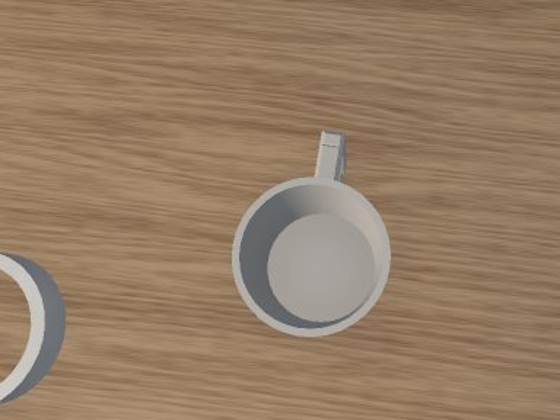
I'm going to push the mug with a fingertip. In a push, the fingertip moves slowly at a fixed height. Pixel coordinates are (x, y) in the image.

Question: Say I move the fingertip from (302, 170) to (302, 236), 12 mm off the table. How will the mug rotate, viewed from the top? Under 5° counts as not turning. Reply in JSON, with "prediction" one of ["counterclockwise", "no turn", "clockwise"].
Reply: {"prediction": "counterclockwise"}

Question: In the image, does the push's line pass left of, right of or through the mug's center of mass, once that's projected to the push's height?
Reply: Left of it

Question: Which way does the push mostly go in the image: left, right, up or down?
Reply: down
